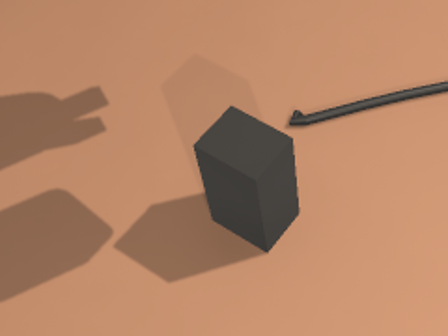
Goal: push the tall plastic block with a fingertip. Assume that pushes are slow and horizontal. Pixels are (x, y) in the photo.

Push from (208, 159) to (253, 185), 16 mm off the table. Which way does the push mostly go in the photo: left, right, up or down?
right

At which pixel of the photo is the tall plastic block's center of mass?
(250, 181)

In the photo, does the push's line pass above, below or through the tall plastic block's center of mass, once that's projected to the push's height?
Above it

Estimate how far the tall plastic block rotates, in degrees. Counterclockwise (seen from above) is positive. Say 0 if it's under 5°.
-23
